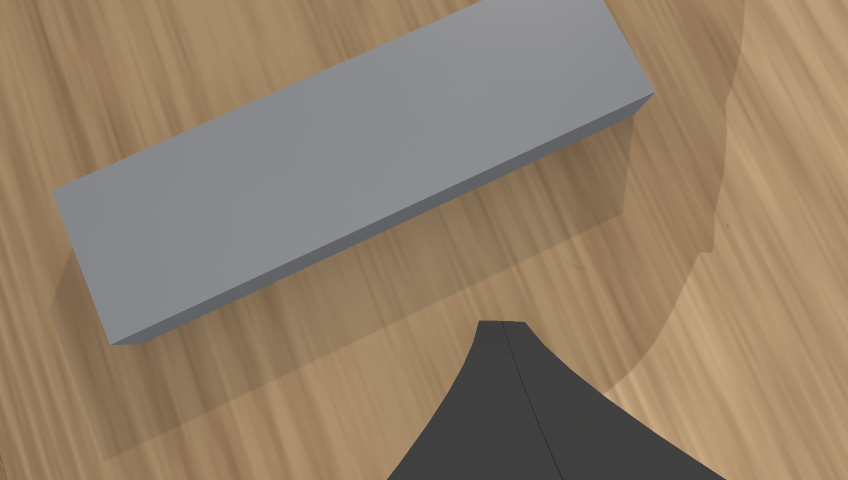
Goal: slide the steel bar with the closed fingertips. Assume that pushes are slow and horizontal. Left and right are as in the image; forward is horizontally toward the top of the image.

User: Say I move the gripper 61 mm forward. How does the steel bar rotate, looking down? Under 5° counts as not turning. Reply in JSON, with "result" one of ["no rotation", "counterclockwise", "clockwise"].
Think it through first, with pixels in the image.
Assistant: The push goes from (500, 328) to (494, 99).
In the image, it goes mostly up.
The center of mass is at (361, 150). Projected to the push's height, it's at (362, 154).
The push's line passes right of the center of mass.
Pushing up, right of the center of mass, turns it counterclockwise.
Answer: {"result": "counterclockwise"}
